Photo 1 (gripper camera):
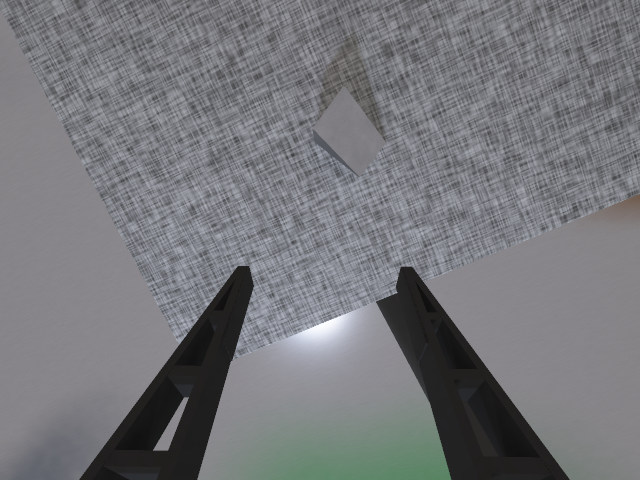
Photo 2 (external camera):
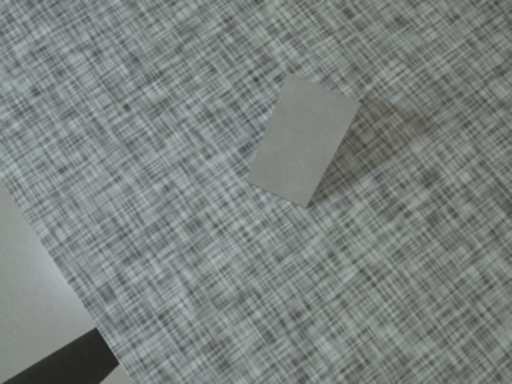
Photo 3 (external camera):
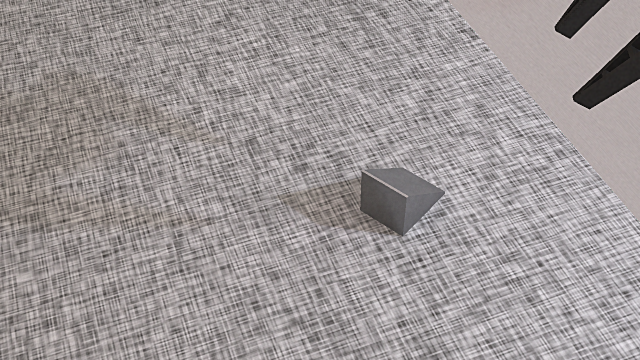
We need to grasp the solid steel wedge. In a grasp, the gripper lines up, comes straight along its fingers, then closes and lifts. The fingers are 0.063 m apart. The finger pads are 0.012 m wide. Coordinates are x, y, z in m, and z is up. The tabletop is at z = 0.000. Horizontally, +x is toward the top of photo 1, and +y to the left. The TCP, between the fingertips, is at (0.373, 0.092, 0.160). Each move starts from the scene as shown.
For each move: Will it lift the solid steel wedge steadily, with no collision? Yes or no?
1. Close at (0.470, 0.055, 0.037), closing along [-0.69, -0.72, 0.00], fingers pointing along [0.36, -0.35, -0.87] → No
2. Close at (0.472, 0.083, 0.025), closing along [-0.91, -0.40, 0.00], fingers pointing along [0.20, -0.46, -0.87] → No
